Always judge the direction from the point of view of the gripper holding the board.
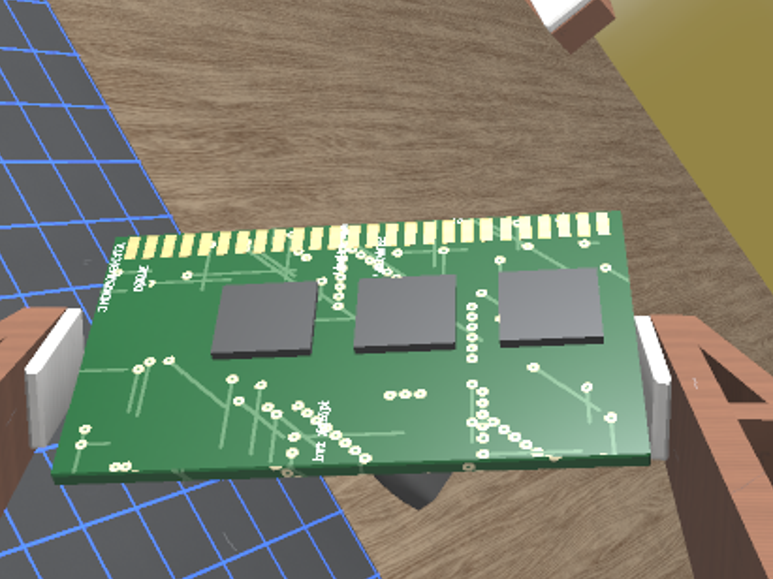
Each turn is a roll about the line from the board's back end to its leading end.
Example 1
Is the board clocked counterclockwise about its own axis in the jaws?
yes
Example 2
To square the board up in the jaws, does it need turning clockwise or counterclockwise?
clockwise
